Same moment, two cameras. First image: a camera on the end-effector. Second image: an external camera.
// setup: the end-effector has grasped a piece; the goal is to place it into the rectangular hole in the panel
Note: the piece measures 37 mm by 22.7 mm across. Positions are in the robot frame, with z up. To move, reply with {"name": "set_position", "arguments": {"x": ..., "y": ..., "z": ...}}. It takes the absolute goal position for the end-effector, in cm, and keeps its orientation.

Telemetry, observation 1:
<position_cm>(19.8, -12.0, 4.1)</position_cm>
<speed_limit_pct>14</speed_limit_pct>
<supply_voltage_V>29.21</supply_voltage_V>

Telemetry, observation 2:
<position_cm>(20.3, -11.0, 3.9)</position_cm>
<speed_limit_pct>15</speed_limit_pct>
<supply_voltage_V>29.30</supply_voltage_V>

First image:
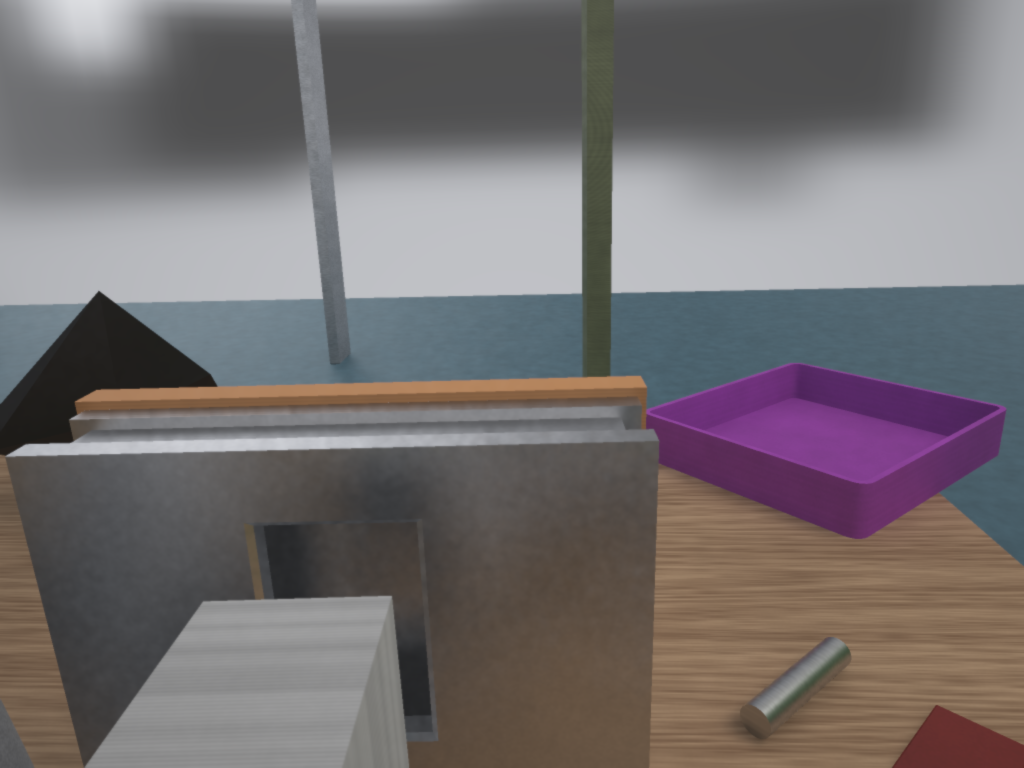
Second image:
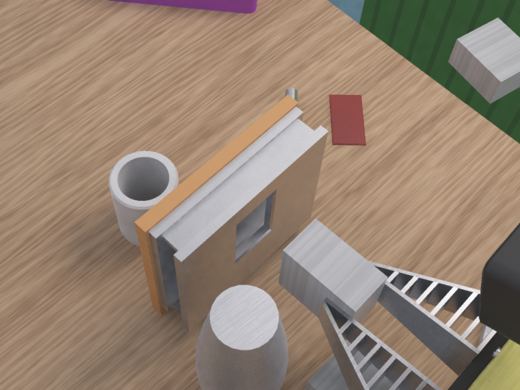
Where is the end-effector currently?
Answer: (20.3, -11.0, 3.9)

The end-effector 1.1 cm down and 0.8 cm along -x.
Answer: {"name": "set_position", "arguments": {"x": 19.5, "y": -11.0, "z": 2.8}}
